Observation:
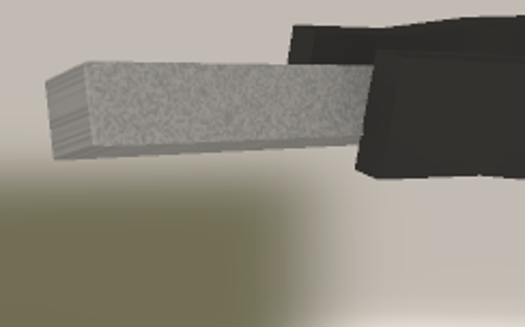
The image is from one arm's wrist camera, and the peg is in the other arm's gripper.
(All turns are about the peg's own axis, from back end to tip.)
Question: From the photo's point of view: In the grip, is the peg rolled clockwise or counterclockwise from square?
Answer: counterclockwise
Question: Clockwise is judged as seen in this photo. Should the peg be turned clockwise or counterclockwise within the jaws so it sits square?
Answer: clockwise
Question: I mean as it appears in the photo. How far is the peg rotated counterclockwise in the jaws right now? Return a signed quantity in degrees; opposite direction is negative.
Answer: 26.4
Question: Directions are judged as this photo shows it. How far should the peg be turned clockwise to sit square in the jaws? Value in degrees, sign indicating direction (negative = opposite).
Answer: 26.4
